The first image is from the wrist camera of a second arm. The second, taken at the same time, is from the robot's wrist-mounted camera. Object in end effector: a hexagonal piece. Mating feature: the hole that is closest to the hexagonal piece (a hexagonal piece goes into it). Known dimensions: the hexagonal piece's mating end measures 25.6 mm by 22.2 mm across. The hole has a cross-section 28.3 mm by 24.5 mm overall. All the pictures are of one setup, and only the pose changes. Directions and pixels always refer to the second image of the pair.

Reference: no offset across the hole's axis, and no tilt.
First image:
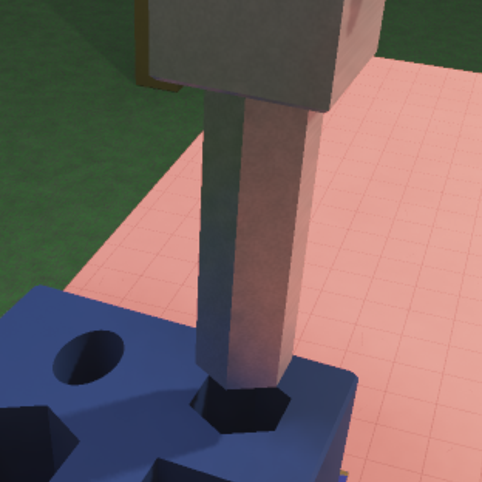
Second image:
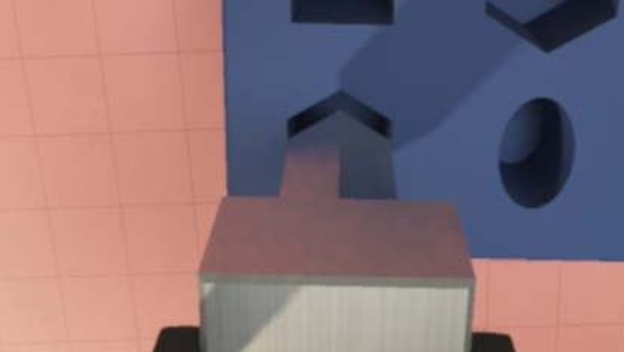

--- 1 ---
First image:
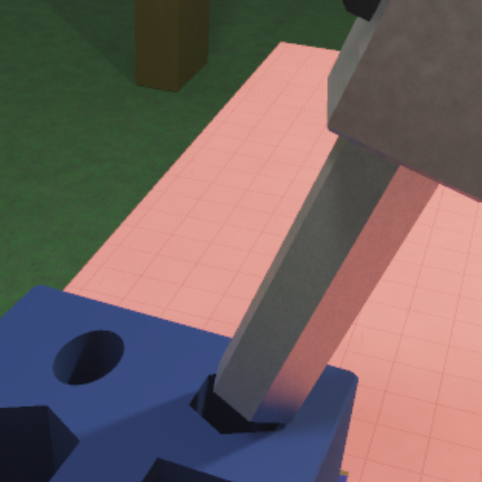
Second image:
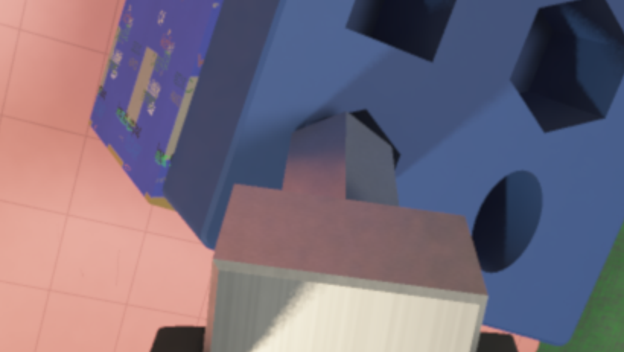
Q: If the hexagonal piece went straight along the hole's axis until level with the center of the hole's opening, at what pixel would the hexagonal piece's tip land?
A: [330, 163]
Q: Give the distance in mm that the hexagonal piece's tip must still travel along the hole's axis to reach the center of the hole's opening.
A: 5 mm

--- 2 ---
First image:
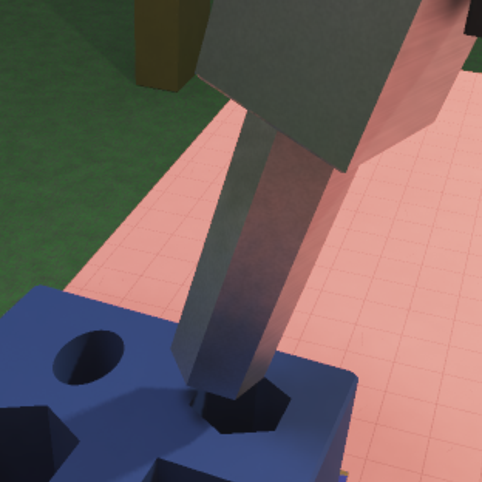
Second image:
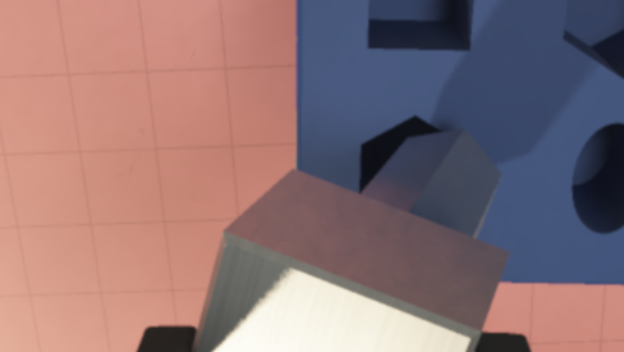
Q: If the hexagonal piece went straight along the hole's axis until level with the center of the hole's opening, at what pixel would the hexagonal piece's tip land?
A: [440, 165]
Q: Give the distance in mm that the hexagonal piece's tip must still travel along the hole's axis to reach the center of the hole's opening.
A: 13 mm

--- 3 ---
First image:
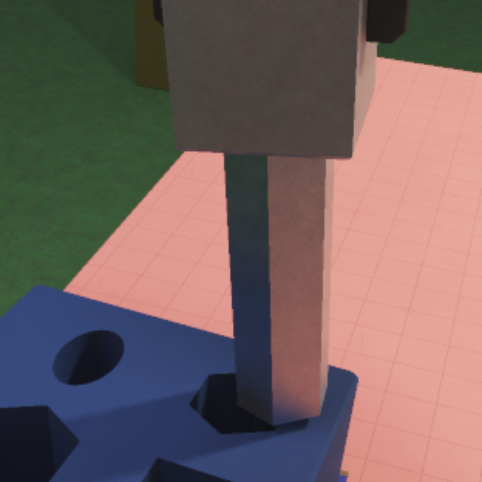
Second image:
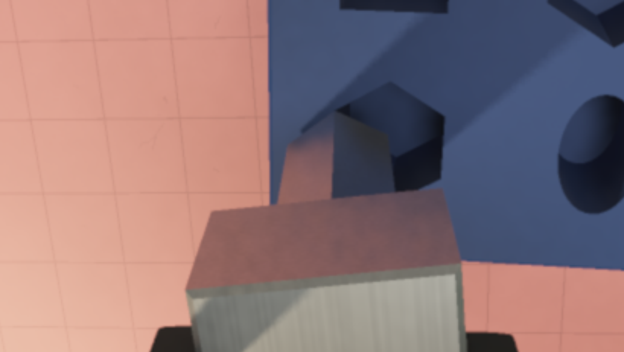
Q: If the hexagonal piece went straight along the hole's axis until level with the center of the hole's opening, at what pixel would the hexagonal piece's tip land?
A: [341, 164]
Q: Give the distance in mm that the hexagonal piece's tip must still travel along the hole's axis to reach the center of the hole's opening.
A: 2 mm
